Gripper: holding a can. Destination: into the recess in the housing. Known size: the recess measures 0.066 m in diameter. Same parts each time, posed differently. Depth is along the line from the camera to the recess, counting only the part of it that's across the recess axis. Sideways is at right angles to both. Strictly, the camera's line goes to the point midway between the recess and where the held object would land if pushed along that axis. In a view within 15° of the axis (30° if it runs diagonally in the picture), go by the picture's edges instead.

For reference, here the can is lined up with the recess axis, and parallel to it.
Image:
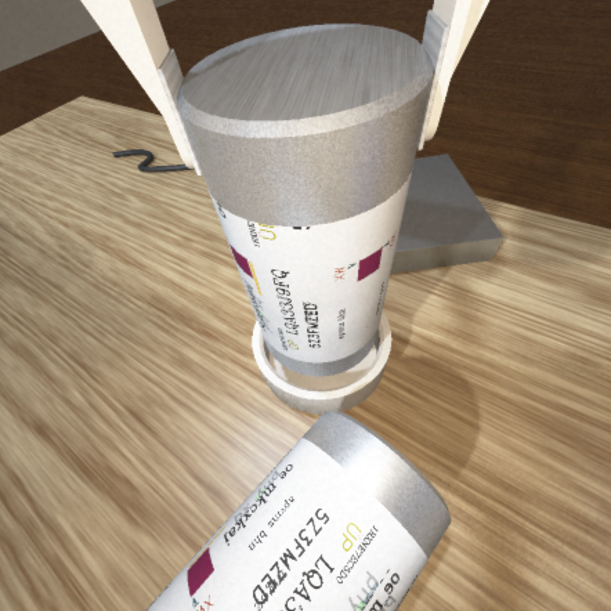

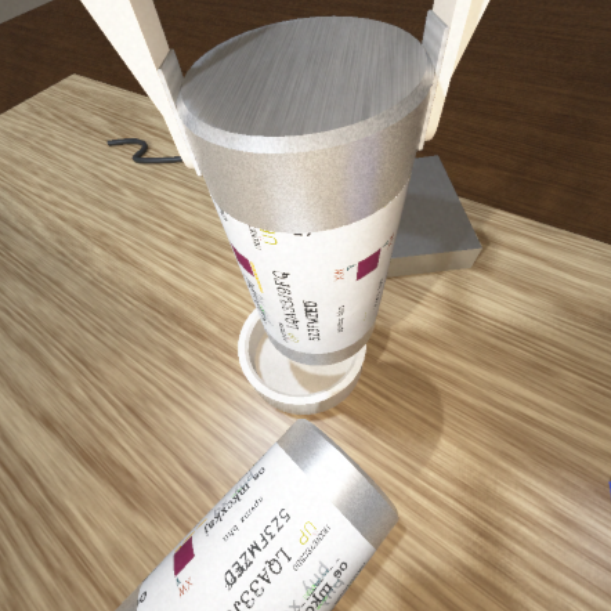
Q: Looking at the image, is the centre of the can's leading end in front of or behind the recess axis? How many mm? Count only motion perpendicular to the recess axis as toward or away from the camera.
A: Behind, 4 mm
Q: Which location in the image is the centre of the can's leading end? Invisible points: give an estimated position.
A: (318, 316)
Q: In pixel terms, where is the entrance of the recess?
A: (300, 340)
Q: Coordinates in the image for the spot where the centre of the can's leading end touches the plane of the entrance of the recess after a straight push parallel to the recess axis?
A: (320, 332)

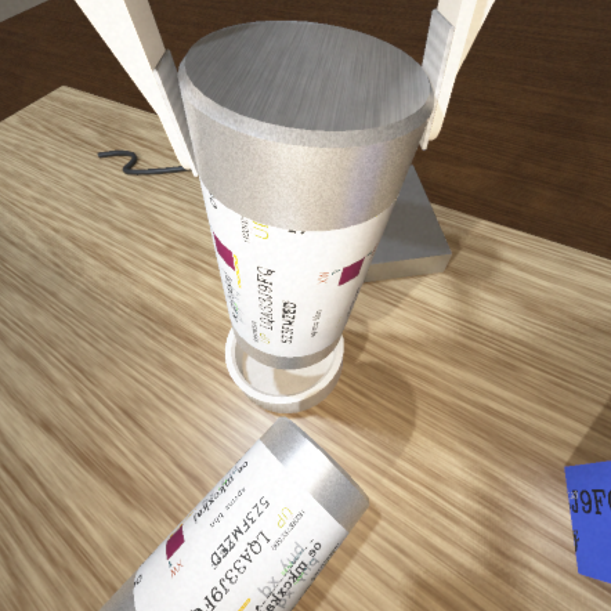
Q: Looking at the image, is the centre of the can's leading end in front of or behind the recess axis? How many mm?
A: In front, 3 mm
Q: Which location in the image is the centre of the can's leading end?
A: (287, 320)
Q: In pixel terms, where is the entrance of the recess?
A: (283, 344)
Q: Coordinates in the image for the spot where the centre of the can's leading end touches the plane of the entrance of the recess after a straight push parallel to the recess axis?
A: (294, 345)

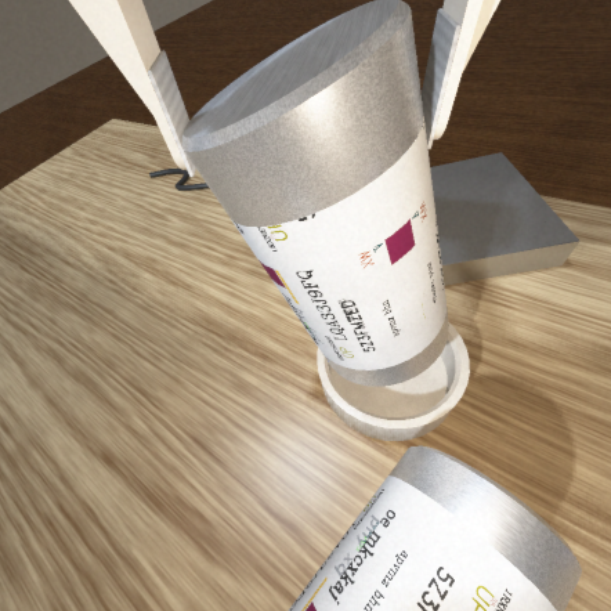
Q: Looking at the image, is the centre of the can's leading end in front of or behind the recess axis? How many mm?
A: Behind, 4 mm
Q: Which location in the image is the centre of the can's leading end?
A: (381, 333)
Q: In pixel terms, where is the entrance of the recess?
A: (389, 355)
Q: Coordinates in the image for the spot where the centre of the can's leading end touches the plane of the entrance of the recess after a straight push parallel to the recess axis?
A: (380, 348)

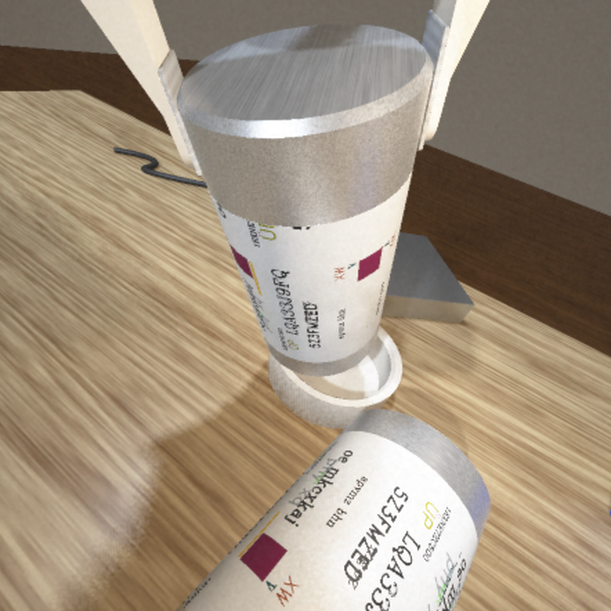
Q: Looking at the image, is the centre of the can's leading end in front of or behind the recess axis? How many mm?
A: In front, 6 mm
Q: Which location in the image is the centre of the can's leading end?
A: (319, 326)
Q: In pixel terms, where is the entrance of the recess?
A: (339, 347)
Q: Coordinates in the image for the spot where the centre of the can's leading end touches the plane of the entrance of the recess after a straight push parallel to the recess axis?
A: (312, 344)

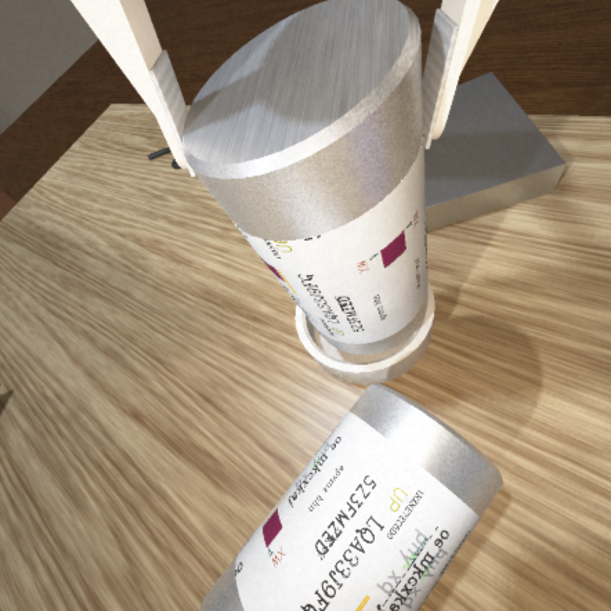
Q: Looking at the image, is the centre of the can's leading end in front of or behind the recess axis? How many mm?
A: In front, 3 mm
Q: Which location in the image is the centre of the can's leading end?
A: (367, 303)
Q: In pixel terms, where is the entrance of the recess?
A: (359, 306)
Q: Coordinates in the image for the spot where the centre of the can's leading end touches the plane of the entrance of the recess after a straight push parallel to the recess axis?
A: (368, 308)

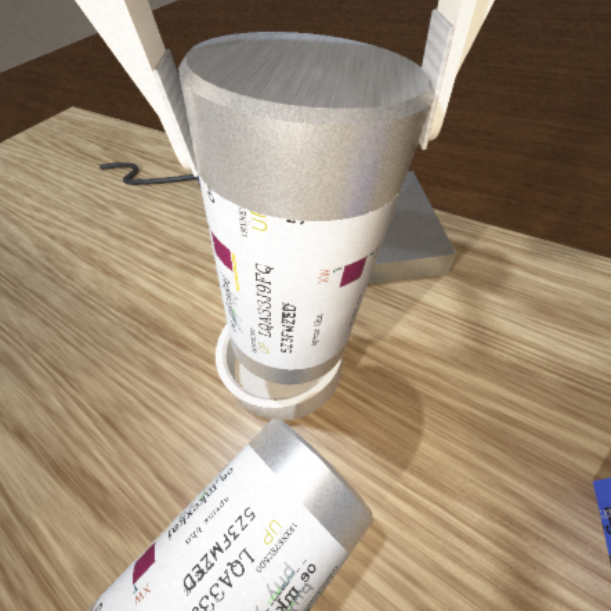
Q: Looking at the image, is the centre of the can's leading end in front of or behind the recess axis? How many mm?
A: In front, 8 mm
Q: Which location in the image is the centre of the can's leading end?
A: (288, 334)
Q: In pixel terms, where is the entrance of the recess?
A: (278, 345)
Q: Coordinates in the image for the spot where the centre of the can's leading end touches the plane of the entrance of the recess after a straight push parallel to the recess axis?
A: (293, 353)

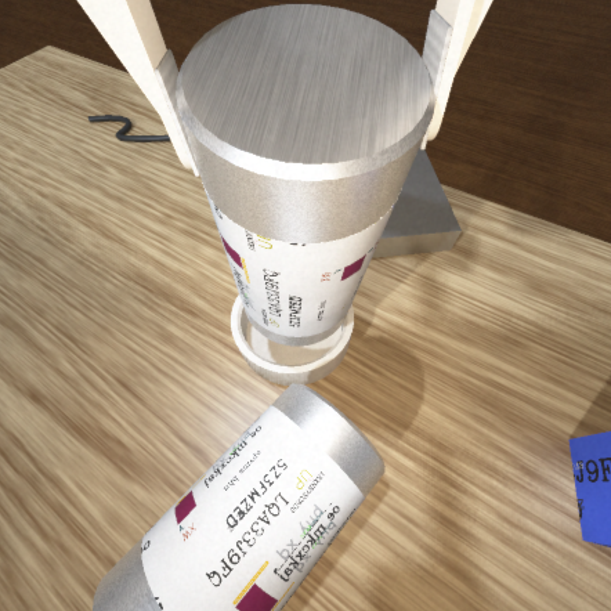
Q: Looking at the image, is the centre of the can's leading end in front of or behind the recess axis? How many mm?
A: 0 mm
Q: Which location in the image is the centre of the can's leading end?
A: (296, 297)
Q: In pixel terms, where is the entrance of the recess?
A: (291, 314)
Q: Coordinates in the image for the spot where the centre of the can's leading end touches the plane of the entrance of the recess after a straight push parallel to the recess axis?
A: (298, 313)
